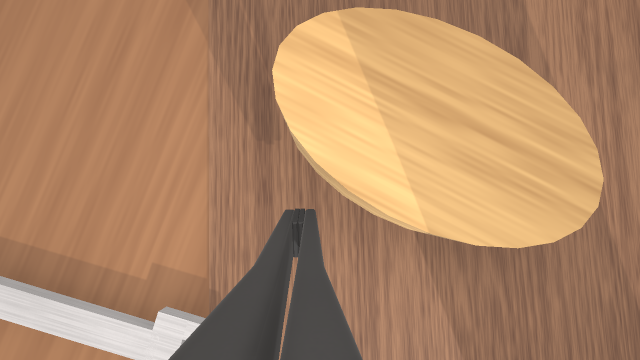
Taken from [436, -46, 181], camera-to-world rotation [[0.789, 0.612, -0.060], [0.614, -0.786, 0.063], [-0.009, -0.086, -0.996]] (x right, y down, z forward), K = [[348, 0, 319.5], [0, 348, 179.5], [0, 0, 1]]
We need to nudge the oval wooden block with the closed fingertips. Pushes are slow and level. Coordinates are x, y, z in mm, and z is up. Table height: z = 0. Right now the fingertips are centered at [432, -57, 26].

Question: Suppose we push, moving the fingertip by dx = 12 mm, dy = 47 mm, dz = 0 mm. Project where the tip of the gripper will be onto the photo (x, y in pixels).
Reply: [386, 157]

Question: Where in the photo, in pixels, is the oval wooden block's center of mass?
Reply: [420, 135]

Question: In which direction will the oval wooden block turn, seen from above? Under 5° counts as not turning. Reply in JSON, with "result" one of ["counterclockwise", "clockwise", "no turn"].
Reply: {"result": "no turn"}
